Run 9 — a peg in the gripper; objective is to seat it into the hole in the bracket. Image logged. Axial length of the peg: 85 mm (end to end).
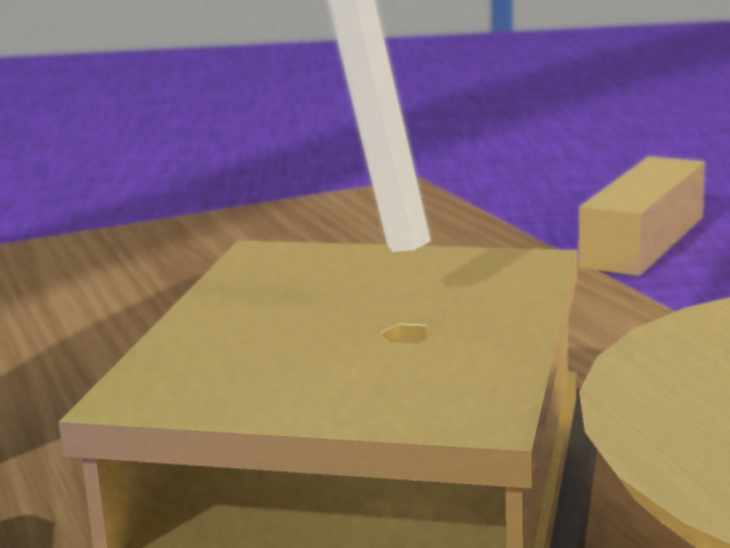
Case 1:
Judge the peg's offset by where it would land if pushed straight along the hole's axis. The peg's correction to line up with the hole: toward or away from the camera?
Toward
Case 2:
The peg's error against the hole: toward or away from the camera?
Away
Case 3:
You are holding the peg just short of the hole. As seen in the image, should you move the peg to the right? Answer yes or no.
No
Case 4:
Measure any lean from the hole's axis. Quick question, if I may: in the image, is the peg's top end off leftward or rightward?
It is off 10.9° leftward.
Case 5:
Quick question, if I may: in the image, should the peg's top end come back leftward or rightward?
It should come back 10.9° rightward.
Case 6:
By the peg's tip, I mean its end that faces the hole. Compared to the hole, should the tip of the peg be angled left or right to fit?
Left.
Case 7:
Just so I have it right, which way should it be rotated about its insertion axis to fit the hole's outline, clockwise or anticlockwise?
Anticlockwise
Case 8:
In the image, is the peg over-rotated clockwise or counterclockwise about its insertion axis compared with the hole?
clockwise
